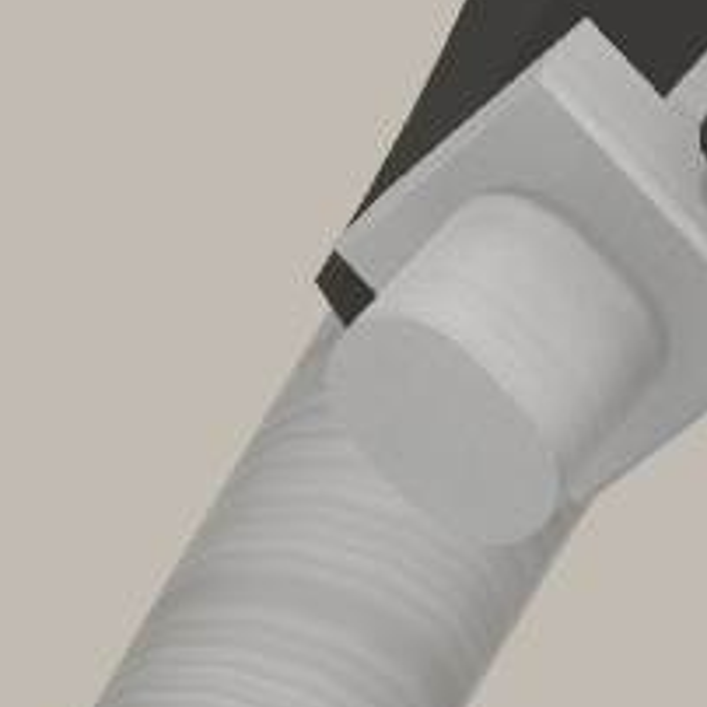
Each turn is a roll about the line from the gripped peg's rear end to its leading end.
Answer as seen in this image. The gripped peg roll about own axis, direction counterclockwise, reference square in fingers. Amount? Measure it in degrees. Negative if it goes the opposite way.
16
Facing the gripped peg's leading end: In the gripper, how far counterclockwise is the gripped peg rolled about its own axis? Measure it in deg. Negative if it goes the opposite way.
16
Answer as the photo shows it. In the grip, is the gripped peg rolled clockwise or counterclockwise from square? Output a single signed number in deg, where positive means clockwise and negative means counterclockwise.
-16
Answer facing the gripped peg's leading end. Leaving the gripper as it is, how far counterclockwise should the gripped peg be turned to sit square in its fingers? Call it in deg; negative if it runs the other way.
-16
